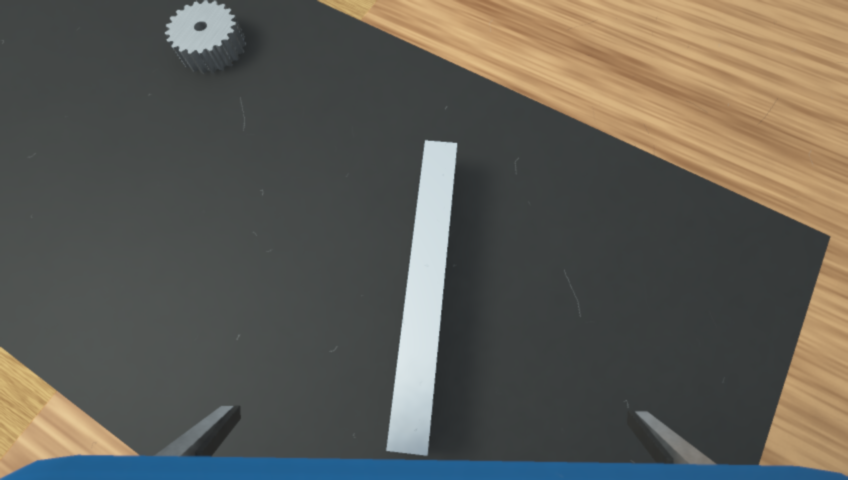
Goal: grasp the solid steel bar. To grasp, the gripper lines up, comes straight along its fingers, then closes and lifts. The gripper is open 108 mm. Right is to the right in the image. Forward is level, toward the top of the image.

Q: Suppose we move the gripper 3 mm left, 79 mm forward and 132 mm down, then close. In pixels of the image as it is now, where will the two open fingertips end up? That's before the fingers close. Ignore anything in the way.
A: (337, 278) and (515, 280)

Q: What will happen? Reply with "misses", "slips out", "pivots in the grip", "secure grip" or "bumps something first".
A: secure grip

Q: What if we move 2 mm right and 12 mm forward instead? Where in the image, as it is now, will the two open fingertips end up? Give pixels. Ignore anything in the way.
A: (255, 368) and (628, 373)

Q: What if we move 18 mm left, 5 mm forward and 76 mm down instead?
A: (267, 403) and (514, 406)

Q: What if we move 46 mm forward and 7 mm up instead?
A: (253, 250) and (611, 252)

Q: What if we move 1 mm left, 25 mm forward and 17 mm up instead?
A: (228, 311) and (634, 314)

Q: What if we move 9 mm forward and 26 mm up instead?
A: (204, 369) and (664, 374)

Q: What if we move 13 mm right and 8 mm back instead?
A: (285, 444) and (681, 450)
